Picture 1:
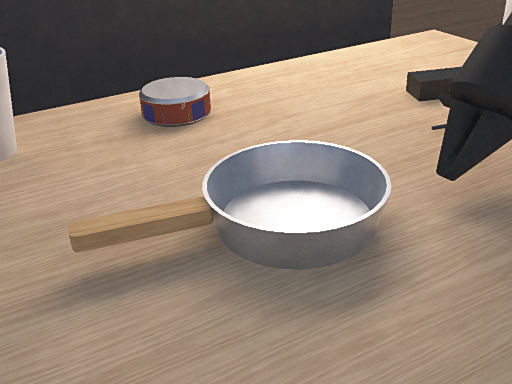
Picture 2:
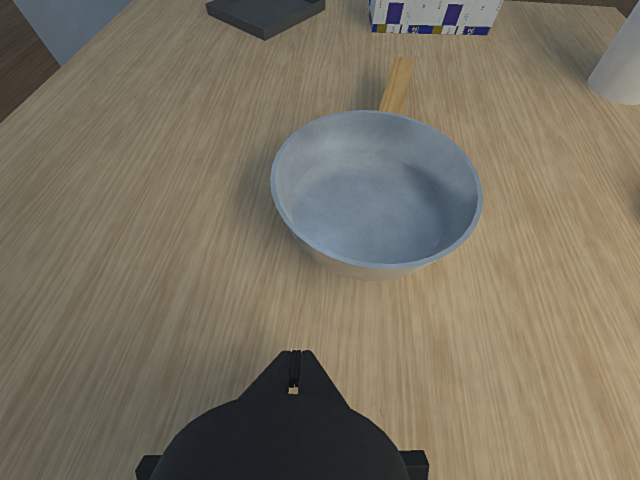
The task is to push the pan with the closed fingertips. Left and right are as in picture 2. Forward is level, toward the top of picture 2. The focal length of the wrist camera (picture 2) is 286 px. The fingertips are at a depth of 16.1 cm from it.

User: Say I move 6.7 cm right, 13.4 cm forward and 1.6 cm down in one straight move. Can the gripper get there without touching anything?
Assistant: No
